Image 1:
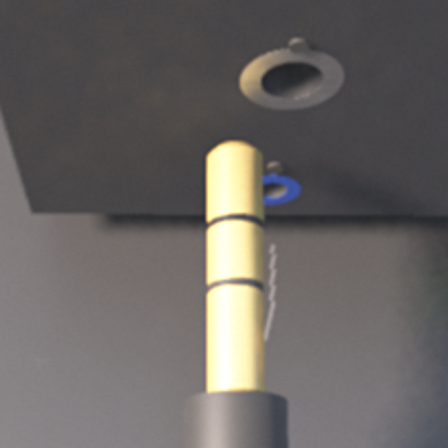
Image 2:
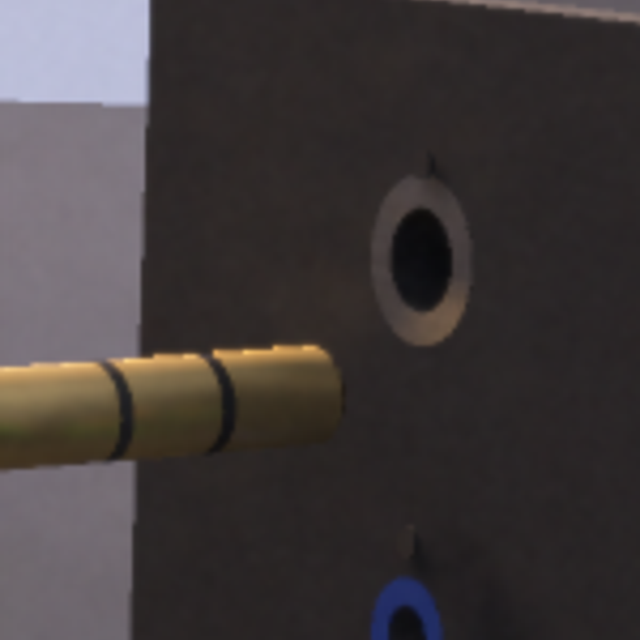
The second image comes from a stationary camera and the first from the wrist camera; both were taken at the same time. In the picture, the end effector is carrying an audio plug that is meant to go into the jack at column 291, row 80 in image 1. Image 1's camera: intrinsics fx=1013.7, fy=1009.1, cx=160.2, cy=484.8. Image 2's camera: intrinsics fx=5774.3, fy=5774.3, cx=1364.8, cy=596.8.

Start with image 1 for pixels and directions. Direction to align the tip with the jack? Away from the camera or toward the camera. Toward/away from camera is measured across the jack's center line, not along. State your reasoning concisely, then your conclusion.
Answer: Image 1: tip at [235, 151], jack at [291, 80]
Image 2: tip at [326, 394], jack at [421, 260]
Let g be the gap along the axis, d the offset away from image 1's camera, and s the offset to the right in image 1
s ≈ -6.3 mm
In image 1 it looks 7.2 mm out along the axis: 0.84 g + 0.55 d + 0.02 s = 7.2
In image 2 it looks 8.6 mm across the axis (down is positive): 1.0 d + 0.02 s = 8.6
Solving: g = 3.0 mm, d = 8.7 mm
Answer: Toward

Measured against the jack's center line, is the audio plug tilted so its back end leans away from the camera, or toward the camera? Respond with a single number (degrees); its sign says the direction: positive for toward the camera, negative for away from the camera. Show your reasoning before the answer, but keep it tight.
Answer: If it were straight, the audio plug would be seen about 60° from end-on
It's seen about 62° from end-on
Its back end leans 62 - 60 = 2° away from the camera, so its tip points toward the camera
Answer: -2
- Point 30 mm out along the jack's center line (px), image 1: [296, 345]
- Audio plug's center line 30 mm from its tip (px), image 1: [236, 402]
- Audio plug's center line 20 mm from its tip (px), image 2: [57, 415]
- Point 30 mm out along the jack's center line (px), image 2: [13, 266]
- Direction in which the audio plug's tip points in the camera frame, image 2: [0.71, -0.09, 0.70]
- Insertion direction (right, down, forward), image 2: [0.71, -0.05, 0.70]
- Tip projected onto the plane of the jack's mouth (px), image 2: [366, 392]
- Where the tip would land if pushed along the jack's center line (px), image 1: [235, 126]
